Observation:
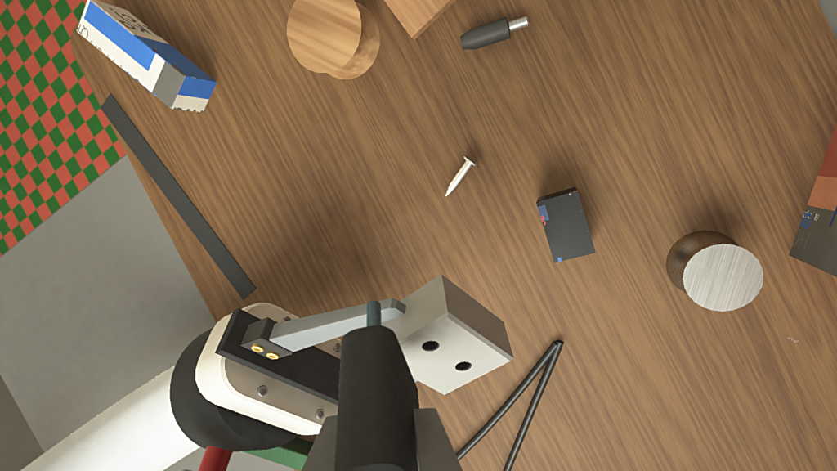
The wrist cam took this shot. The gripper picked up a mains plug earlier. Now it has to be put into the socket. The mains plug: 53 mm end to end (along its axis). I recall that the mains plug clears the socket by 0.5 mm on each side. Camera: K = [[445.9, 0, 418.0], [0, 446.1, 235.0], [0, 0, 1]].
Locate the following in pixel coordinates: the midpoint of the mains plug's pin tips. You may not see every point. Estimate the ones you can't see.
[381, 322]

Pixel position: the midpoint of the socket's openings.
[447, 356]

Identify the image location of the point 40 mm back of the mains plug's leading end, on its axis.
[385, 448]

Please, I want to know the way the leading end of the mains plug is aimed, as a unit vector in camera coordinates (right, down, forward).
[-0.08, -0.66, 0.75]

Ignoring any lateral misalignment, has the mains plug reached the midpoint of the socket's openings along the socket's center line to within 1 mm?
Yes

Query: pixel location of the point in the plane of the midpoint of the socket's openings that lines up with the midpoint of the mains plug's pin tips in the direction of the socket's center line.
[381, 321]

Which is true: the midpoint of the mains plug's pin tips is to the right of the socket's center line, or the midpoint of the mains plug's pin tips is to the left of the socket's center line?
Left

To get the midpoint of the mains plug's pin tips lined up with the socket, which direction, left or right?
Right

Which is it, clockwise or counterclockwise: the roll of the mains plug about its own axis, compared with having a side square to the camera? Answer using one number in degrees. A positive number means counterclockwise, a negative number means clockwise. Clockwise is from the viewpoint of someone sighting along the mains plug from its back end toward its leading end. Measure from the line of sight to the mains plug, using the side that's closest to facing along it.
14

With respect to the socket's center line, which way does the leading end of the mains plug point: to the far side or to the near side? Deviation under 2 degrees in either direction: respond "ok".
ok

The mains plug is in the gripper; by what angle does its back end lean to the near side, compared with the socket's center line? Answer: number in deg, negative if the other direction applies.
0

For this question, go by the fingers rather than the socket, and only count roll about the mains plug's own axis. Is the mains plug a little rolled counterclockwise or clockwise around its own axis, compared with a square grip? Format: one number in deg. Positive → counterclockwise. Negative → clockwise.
12

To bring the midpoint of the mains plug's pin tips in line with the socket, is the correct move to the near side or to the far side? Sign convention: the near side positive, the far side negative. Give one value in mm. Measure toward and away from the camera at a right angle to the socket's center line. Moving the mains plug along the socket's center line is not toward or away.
-23.6

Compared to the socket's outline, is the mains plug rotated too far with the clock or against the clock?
with

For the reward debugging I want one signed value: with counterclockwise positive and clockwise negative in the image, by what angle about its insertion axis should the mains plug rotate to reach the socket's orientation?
30°
